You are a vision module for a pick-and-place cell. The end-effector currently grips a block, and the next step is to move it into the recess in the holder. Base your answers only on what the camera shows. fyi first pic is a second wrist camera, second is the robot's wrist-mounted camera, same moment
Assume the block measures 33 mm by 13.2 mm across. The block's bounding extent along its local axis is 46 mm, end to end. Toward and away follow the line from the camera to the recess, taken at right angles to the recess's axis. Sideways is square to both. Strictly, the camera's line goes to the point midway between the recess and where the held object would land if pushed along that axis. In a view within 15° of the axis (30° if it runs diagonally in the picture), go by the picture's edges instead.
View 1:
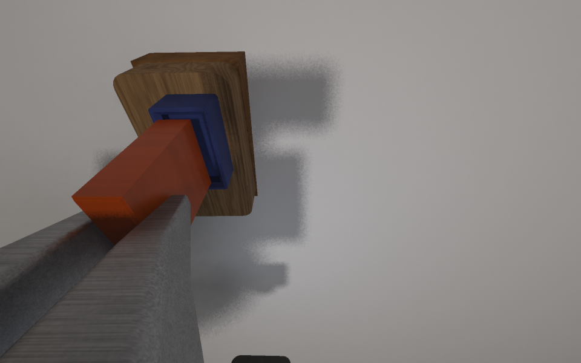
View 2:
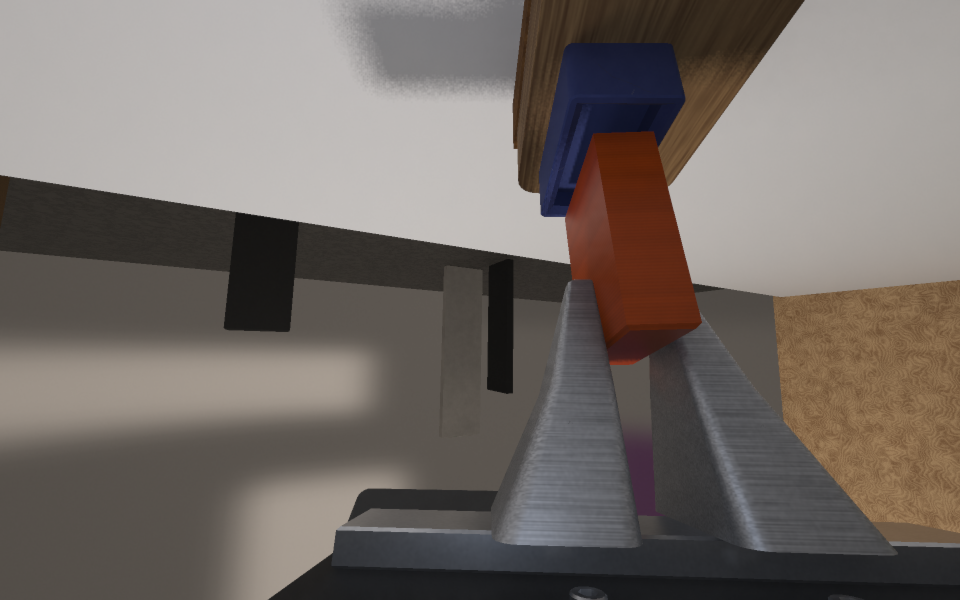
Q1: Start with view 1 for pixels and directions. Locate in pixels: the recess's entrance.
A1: (192, 154)
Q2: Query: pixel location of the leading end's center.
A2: (188, 153)
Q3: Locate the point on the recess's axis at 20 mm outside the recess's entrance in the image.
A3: (175, 182)
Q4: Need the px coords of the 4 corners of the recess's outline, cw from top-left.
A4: (159, 116), (200, 116), (219, 184), (186, 184)
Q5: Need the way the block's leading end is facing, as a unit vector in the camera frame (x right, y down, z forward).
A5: [0.04, -0.64, 0.76]
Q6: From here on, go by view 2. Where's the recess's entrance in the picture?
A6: (598, 170)
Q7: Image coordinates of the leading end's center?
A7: (601, 179)
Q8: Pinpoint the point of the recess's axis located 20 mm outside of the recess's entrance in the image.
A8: (606, 237)
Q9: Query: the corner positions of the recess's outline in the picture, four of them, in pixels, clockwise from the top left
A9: (583, 110), (663, 111), (609, 211), (553, 210)
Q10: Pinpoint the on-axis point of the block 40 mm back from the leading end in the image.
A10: (627, 325)
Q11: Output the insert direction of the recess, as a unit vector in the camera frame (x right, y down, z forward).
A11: [0.02, -0.93, 0.36]
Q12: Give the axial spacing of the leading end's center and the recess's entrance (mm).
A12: 1.6 mm
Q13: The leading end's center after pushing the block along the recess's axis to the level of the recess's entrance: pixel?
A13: (601, 174)
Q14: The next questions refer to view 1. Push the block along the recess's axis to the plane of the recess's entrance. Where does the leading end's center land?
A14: (189, 151)
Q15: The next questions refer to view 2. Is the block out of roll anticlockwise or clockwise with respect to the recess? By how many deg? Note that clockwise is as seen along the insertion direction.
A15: Anticlockwise, 0.8°
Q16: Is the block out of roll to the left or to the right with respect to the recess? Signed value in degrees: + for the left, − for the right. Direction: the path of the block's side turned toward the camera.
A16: 0.8
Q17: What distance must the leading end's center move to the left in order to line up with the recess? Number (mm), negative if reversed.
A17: 0.5
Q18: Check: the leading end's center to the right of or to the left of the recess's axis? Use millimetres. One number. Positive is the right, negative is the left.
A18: 0.5
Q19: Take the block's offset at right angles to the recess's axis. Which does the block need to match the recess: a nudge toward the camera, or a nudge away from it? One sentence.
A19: It needs a nudge toward the camera.
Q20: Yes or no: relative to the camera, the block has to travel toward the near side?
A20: Yes
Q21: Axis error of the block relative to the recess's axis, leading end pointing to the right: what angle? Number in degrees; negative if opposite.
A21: -2.3
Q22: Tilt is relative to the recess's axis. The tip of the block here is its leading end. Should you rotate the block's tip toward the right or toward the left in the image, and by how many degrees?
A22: Toward the right, 2.3°
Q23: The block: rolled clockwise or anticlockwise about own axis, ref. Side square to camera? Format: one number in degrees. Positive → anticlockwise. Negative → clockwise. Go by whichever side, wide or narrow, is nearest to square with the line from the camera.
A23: -21.6
